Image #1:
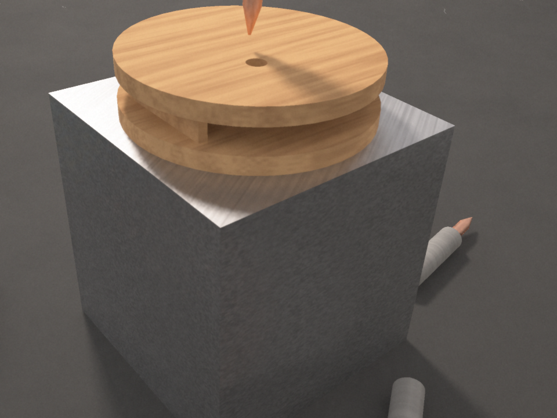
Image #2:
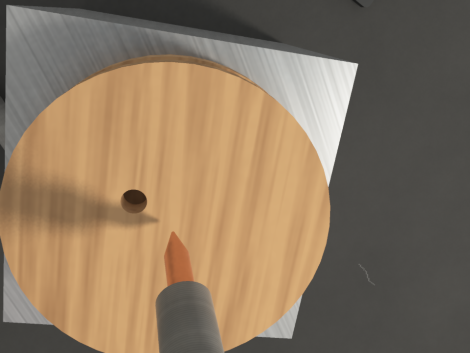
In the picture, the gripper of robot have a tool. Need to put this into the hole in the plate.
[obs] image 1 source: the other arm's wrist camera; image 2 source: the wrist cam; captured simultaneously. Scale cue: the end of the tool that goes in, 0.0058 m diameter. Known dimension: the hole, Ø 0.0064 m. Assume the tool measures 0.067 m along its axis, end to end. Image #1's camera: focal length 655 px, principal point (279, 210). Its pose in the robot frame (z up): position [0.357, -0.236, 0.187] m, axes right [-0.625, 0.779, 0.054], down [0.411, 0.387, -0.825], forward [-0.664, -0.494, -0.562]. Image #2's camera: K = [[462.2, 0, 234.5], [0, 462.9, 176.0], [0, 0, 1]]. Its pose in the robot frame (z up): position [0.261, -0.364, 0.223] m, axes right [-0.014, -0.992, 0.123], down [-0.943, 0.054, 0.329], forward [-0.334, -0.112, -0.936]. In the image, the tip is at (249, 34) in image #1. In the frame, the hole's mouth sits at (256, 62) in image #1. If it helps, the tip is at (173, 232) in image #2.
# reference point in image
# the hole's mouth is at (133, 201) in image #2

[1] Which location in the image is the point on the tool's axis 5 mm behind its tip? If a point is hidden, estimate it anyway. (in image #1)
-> (251, 17)
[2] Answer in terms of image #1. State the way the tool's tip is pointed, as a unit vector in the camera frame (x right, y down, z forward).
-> [-0.12, 0.92, 0.37]
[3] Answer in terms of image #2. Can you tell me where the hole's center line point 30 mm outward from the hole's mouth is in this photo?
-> (120, 263)
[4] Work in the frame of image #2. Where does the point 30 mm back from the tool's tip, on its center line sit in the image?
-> (188, 329)
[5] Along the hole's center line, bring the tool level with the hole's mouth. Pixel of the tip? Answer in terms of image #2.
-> (173, 225)
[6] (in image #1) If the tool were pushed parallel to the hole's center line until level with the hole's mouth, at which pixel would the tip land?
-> (249, 48)
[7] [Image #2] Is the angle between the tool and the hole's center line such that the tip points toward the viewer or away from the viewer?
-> Toward
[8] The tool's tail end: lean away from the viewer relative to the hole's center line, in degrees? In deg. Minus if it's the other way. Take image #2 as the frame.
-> 11.1
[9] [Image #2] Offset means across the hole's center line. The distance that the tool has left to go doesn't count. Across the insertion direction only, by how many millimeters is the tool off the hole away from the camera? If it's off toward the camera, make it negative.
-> +5.6 mm
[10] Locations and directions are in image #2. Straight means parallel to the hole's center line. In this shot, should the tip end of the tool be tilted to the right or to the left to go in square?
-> It should be tilted to the right.
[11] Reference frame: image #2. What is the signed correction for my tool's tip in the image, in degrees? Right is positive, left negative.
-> 6.8°
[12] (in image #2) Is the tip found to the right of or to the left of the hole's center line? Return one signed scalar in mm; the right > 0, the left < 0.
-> 10.2
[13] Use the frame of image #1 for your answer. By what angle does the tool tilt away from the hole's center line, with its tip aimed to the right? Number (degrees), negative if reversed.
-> -3.9
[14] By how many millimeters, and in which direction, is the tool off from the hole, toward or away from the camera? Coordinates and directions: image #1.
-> 11.4 mm away from the camera
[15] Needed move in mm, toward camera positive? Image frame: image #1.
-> 11.4 mm
